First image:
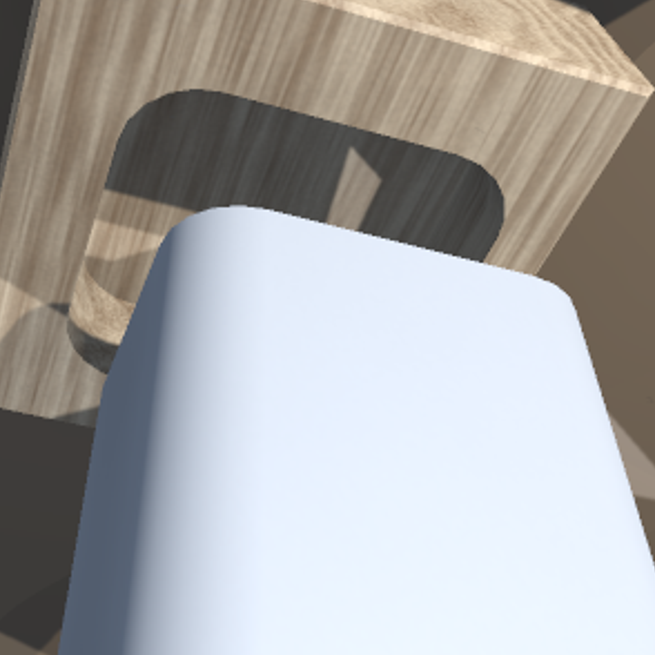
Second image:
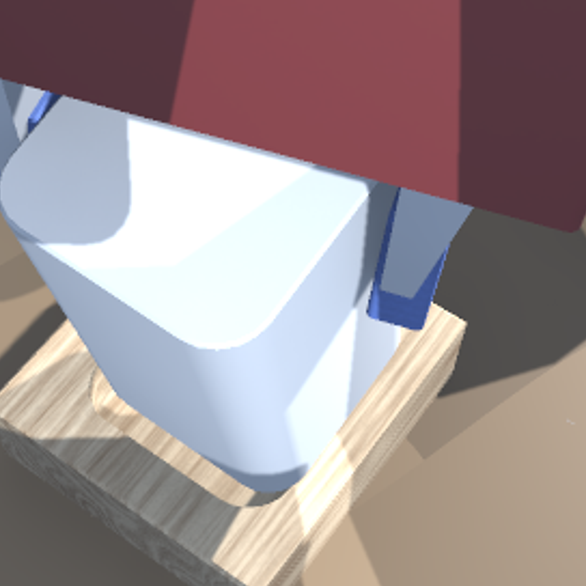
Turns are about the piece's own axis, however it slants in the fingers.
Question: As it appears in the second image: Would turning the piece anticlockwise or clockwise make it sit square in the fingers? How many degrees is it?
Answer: Anticlockwise, 17.9°
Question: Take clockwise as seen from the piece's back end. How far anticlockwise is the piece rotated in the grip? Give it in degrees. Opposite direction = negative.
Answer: -17.9
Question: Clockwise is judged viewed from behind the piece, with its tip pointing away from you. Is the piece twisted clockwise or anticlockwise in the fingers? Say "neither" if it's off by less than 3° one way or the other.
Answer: Clockwise
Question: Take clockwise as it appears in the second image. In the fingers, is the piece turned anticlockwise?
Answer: No
